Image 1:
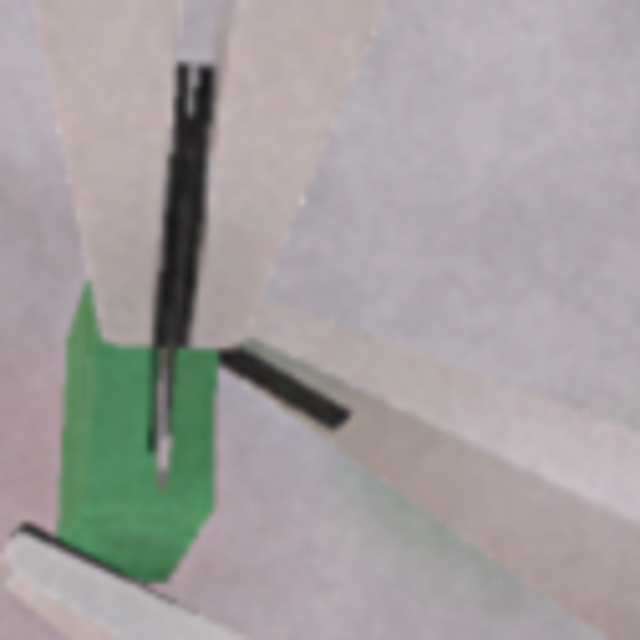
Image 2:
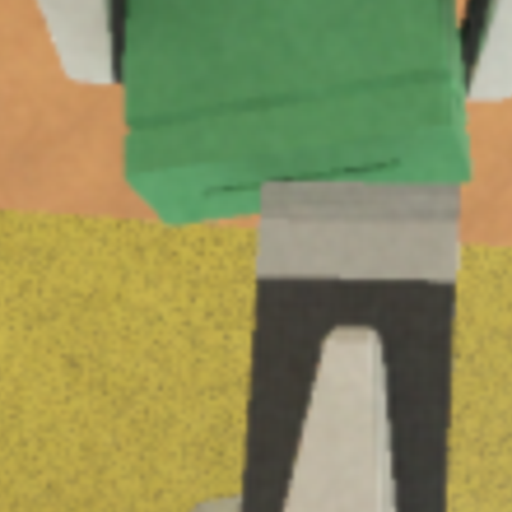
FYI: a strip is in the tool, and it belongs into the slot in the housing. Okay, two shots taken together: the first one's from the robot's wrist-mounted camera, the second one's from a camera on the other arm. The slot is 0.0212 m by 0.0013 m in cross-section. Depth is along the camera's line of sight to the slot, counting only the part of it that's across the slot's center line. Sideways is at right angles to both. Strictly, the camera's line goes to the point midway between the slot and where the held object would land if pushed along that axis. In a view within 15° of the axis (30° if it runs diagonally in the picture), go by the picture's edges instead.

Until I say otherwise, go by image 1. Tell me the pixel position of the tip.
(162, 413)
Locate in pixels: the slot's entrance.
(156, 369)
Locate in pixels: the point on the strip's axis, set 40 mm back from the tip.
(185, 156)
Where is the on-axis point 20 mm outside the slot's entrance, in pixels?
(198, 279)
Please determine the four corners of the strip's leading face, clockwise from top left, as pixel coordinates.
(160, 341), (167, 342), (165, 489), (157, 489)
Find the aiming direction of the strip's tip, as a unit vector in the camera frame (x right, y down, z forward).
[-0.02, 0.57, 0.82]
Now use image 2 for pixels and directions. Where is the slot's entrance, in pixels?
(299, 179)
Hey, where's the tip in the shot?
(359, 183)
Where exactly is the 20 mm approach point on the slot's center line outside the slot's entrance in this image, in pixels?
(308, 361)
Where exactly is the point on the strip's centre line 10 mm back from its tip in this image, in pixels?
(354, 279)
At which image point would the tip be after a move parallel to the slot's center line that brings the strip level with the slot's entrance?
(358, 168)
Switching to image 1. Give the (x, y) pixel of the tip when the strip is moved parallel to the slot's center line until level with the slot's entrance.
(159, 420)
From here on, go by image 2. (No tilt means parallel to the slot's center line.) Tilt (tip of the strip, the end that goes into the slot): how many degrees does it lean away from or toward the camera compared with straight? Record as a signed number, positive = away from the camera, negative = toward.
-12°
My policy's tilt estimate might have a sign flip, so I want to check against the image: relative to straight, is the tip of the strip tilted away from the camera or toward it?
The tip is tilted toward the camera.
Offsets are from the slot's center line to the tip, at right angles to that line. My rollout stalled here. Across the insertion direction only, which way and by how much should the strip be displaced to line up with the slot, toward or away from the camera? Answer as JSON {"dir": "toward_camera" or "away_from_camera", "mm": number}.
{"dir": "away_from_camera", "mm": 2}
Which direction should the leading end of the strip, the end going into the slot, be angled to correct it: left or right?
left
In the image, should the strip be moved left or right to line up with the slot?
Left
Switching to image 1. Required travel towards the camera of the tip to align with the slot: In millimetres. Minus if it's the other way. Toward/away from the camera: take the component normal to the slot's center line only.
-6
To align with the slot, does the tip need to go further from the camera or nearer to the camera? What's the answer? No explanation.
Further
